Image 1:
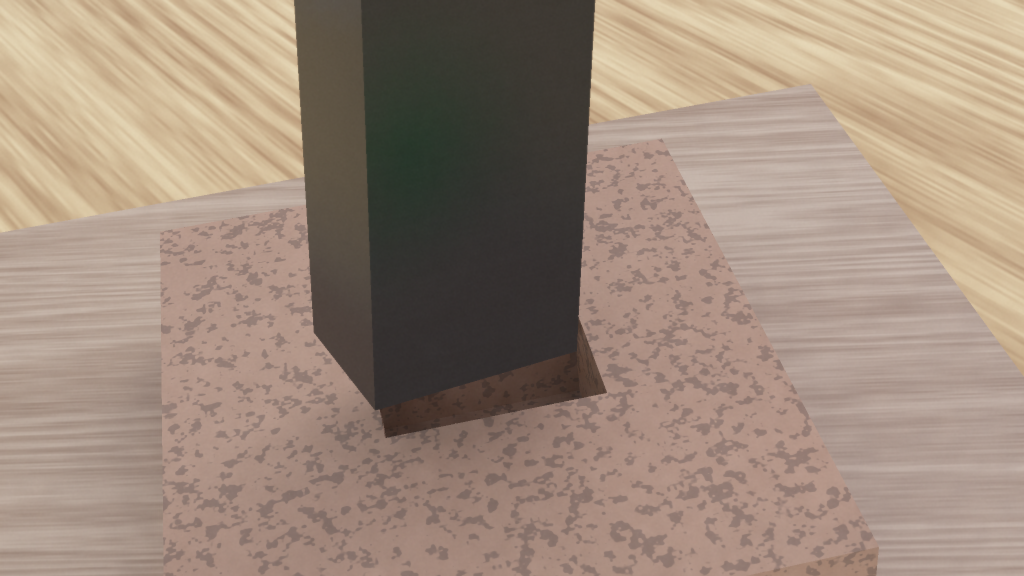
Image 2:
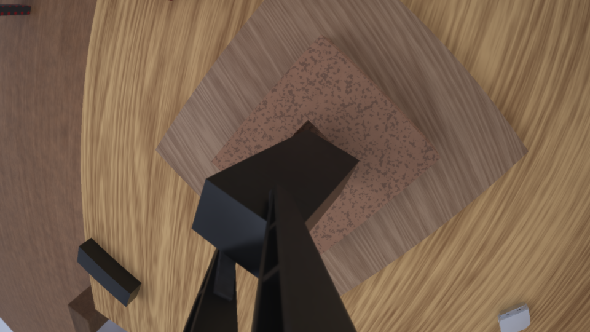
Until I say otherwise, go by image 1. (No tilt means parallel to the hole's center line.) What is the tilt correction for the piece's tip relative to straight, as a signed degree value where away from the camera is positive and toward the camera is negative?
+6°
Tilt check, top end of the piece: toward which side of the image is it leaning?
Right
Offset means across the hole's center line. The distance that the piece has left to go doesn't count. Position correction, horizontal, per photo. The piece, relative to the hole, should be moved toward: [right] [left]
Right
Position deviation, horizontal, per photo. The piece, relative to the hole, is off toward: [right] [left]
Left
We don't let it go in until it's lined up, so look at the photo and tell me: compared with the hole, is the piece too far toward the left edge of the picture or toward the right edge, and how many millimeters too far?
Toward the left edge, 6.1 mm
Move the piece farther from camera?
Yes
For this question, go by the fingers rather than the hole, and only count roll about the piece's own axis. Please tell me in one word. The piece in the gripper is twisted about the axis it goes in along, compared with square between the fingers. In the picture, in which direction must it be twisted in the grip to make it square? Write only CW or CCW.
CW
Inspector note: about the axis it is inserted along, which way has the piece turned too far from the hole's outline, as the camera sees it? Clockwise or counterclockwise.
counterclockwise
